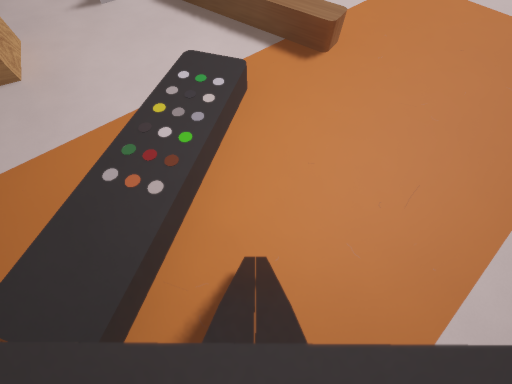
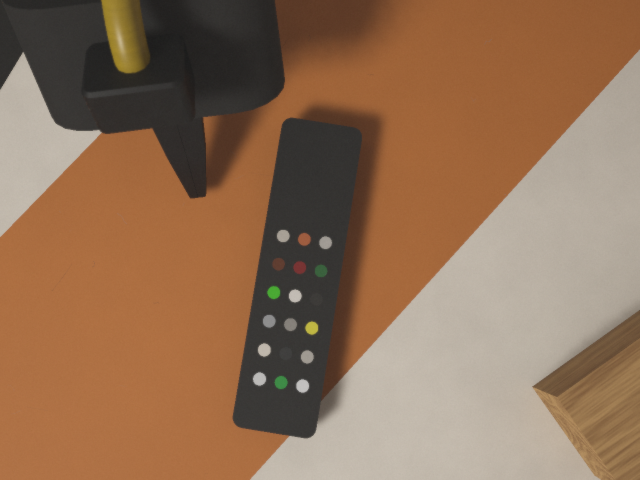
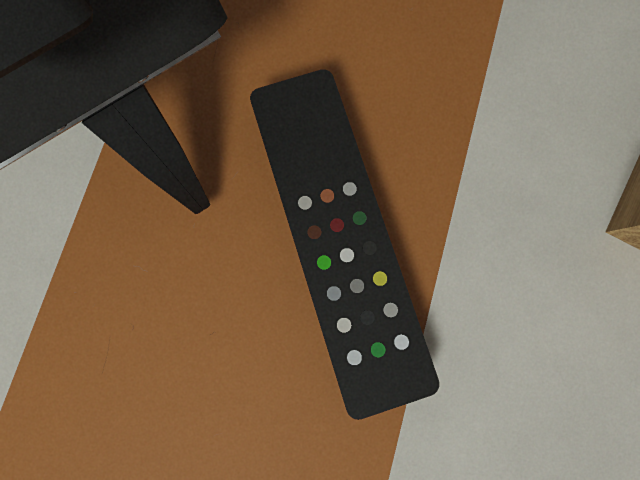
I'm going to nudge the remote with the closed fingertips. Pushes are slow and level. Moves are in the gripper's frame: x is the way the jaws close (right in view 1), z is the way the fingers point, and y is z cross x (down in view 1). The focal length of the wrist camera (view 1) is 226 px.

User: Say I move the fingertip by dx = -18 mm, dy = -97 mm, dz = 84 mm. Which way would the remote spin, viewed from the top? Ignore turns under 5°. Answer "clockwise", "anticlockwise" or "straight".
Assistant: anticlockwise

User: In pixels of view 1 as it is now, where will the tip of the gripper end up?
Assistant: [232, 77]

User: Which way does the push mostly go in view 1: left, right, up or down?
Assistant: up

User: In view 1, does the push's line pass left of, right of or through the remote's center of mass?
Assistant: Right of it
